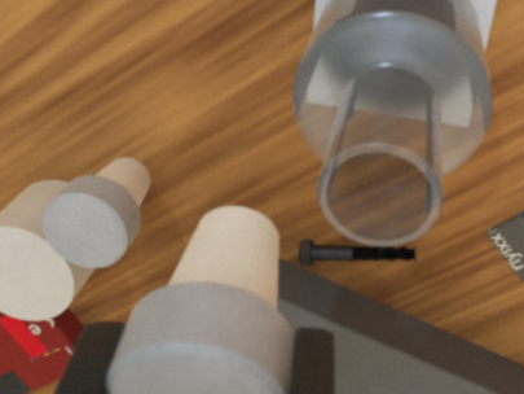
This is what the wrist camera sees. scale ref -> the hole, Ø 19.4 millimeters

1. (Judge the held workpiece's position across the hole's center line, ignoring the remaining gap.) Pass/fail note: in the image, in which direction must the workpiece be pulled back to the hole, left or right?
Right
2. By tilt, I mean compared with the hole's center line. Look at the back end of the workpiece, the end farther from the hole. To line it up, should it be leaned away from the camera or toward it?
Toward it
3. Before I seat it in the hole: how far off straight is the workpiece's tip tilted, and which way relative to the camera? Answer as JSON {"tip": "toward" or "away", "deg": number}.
{"tip": "toward", "deg": 6.3}
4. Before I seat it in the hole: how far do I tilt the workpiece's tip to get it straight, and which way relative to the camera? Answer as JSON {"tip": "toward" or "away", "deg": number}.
{"tip": "away", "deg": 6.3}
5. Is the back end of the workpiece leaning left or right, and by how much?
Right, 5.2°
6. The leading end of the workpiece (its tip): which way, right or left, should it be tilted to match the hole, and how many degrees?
Right, 5.2°
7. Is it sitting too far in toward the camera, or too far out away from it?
Too far out away from it
